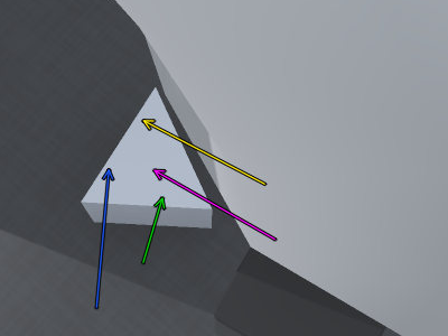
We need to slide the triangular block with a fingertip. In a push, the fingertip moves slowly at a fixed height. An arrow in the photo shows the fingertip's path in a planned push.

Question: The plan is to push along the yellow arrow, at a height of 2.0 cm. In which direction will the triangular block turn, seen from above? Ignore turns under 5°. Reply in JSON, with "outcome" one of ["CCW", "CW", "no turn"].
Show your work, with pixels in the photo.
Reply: The push goes from (265, 184) to (143, 120).
In the photo, it goes mostly left.
The center of mass is at (152, 177). Projected to the push's height, it's at (151, 172).
The push's line passes above the center of mass.
Pushing left, above the center of mass, turns it counterclockwise.
Answer: {"outcome": "CCW"}
